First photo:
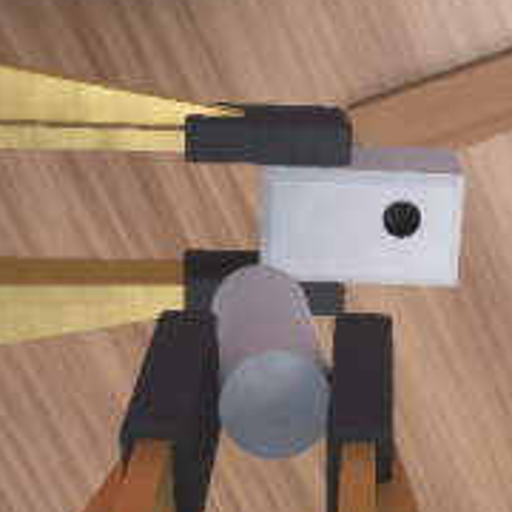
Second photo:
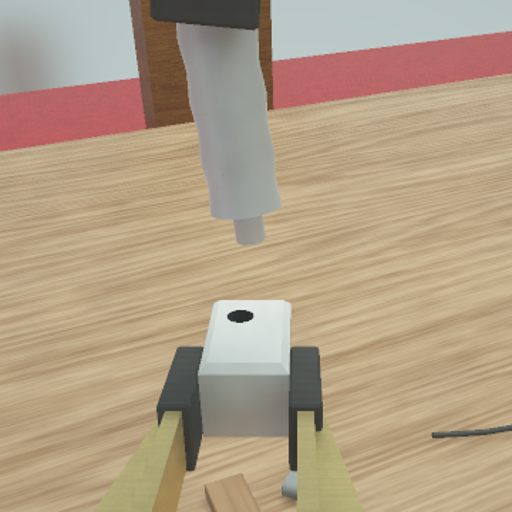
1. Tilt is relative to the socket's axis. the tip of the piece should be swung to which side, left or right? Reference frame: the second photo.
left
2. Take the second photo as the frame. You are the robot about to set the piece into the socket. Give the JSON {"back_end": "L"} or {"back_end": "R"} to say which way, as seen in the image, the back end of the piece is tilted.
{"back_end": "L"}
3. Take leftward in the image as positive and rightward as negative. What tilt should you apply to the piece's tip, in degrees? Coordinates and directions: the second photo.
7°
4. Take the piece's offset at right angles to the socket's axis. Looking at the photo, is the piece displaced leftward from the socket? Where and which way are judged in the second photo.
No
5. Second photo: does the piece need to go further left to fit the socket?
yes
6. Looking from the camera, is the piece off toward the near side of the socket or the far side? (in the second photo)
Near side
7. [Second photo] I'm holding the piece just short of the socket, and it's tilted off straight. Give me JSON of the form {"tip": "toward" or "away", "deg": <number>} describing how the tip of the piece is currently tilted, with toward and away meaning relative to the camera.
{"tip": "toward", "deg": 4}
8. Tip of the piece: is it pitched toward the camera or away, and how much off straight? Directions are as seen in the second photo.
Toward, 4°
